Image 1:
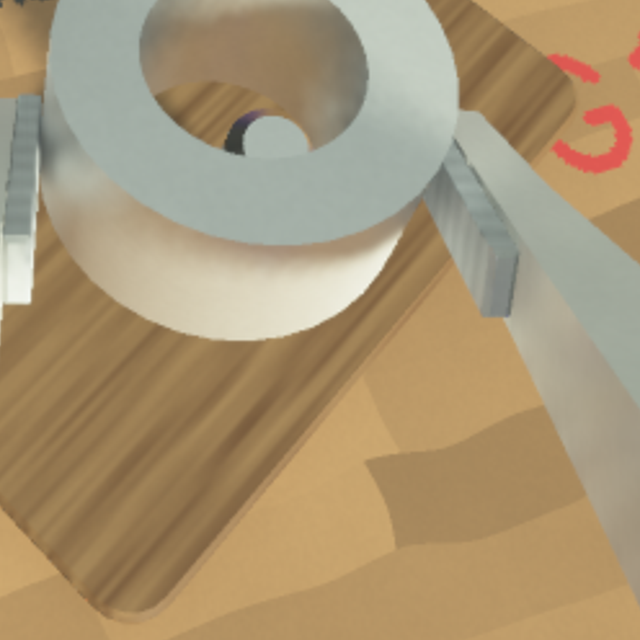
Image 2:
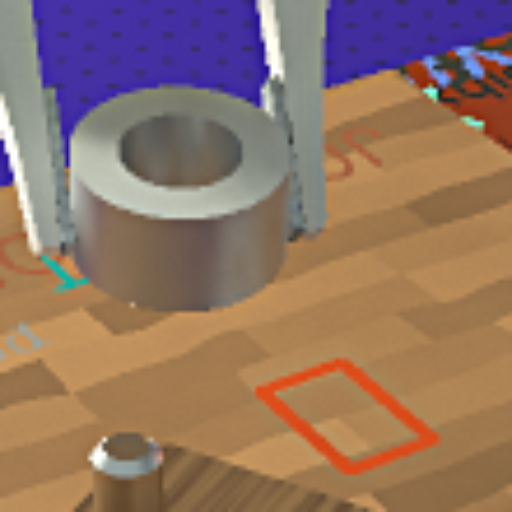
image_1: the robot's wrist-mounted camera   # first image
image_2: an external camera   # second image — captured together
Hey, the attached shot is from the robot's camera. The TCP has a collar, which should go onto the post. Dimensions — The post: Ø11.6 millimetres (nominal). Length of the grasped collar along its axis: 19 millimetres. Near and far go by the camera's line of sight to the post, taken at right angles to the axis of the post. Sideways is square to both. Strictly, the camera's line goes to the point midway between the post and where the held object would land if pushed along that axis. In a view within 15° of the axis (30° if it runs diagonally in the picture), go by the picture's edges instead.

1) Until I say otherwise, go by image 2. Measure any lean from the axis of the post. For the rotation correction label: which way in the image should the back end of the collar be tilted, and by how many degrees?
Left, 2°
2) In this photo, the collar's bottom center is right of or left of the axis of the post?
right
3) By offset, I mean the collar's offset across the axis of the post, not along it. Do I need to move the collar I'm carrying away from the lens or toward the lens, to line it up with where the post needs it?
I need to move it toward the lens.
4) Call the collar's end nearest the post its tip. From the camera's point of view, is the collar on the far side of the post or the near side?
The far side
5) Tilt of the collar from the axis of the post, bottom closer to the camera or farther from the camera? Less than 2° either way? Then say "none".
farther
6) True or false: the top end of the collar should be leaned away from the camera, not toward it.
True
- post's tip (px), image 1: [275, 145]
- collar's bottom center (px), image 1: [219, 167]
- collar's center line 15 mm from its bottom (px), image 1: [246, 80]
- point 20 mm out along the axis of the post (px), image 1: [313, 69]
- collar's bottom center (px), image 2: [178, 245]
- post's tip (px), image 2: [127, 446]
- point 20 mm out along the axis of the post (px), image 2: [124, 342]
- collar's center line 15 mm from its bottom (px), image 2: [180, 169]
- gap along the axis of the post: 0.0272 m
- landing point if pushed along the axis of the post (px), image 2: [180, 386]
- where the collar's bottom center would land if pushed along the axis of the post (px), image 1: [178, 262]
